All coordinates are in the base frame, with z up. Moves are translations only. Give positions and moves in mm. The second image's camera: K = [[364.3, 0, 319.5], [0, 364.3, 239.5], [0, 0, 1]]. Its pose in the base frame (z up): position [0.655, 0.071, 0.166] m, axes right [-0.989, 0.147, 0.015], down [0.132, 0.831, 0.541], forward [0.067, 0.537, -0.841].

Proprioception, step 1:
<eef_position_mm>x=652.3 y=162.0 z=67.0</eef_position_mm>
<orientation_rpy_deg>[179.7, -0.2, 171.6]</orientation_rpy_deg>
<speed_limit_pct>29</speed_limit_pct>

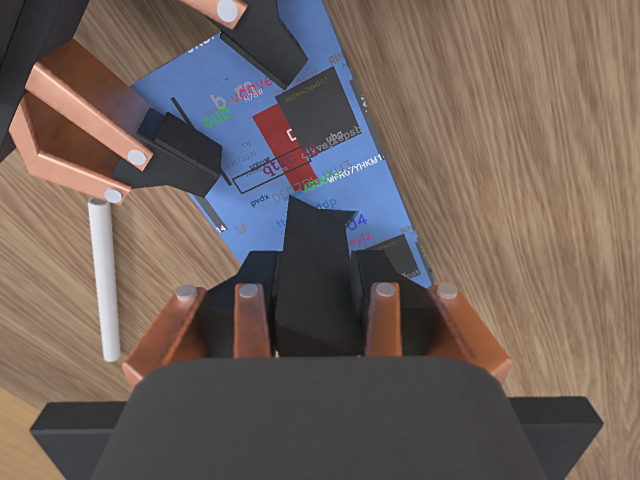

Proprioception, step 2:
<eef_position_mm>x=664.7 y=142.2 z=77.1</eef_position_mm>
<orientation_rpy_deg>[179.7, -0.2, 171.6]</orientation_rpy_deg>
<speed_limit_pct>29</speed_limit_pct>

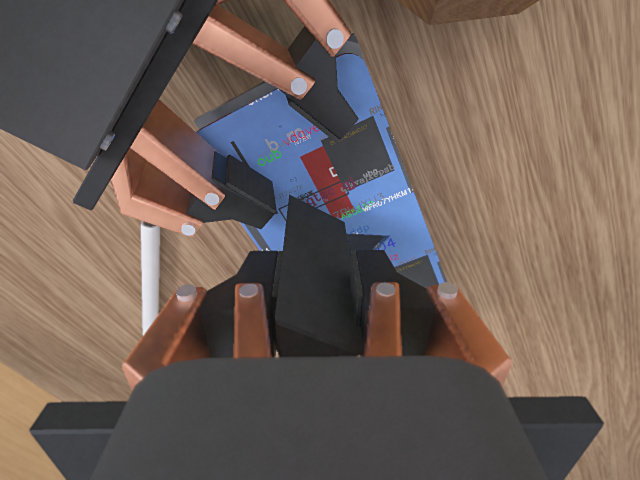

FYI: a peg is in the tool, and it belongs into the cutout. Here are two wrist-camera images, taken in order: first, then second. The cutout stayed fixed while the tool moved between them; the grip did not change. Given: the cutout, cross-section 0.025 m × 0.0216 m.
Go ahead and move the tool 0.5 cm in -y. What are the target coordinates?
x=664.7 y=137.2 z=77.1
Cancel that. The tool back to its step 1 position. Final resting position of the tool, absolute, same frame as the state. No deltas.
x=652.3 y=162.0 z=67.0
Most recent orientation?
[179.7, -0.2, 171.6]
